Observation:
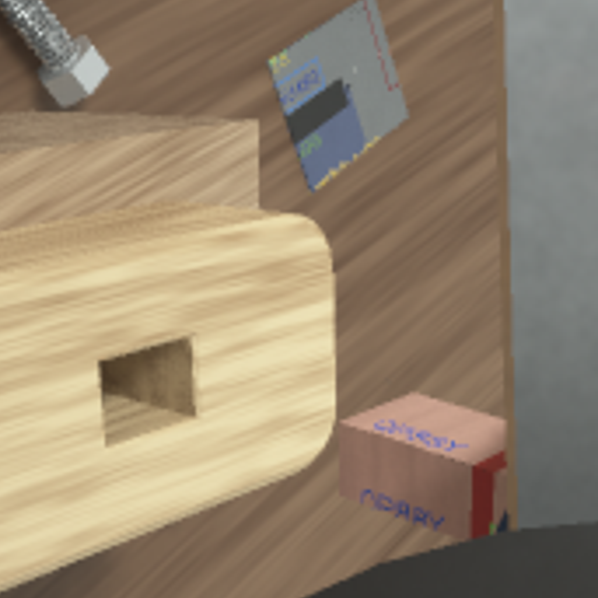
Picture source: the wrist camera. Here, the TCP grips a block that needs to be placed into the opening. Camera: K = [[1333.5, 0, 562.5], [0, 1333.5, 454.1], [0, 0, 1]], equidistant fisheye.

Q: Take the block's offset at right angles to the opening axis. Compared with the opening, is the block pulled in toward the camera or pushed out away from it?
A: Pushed out
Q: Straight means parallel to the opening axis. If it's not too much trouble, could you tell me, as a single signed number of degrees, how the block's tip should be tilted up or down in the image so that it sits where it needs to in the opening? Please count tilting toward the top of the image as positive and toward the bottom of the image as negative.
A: -3°
